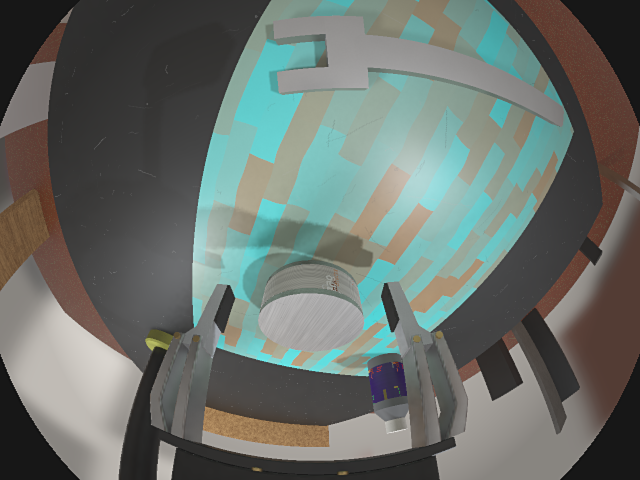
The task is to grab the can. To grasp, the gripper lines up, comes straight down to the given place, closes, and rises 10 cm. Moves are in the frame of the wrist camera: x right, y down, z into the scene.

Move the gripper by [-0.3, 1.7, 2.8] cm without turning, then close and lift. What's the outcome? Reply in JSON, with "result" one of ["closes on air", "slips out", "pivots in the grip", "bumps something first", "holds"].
{"result": "holds"}
